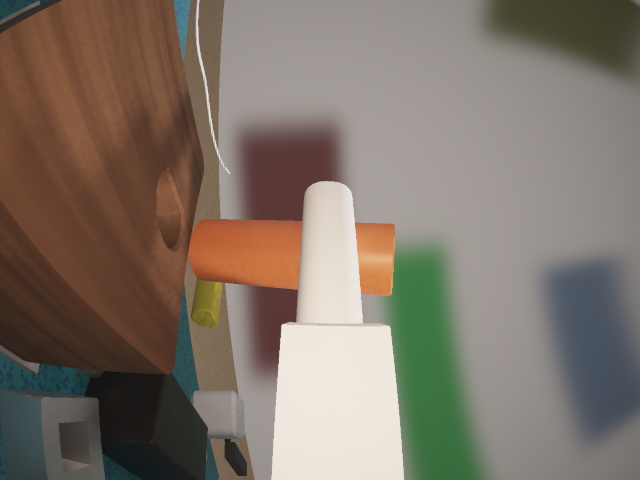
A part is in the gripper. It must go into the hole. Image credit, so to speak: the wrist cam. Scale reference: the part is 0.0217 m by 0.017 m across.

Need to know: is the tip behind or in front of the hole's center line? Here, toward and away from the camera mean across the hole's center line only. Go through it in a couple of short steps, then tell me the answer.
Tip at (205, 249), hole at (172, 208)
Gap along the axis ≈ 3.5 mm
Pushed straight in, it lands at (196, 250)
Its miss has a component of 21.0 px away from the viewer
Scale that way ≈ 0.94 px/mm
Offset = 21.0 / 0.94 = 22.3 mm
Answer: behind

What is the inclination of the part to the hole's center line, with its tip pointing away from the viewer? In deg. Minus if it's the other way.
+18

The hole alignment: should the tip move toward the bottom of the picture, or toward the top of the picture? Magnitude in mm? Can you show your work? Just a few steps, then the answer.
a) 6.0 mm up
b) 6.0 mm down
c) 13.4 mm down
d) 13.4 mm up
Tip at (205, 249), hole at (172, 208)
Gap along the axis ≈ 3.5 mm
Pushed straight in, it lands at (196, 250)
Its miss has a component of 42.5 px toward the bottom of the picture
Scale that way ≈ 3.16 px/mm
Offset = 42.5 / 3.16 = 13.4 mm
Answer: d

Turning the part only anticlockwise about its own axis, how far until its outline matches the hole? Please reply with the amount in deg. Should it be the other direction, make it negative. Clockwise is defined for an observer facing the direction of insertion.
+4

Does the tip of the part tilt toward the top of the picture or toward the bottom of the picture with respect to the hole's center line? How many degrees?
5° up
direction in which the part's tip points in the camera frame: [-0.98, -0.04, 0.21]
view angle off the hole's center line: 70°
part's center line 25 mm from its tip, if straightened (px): (276, 244)
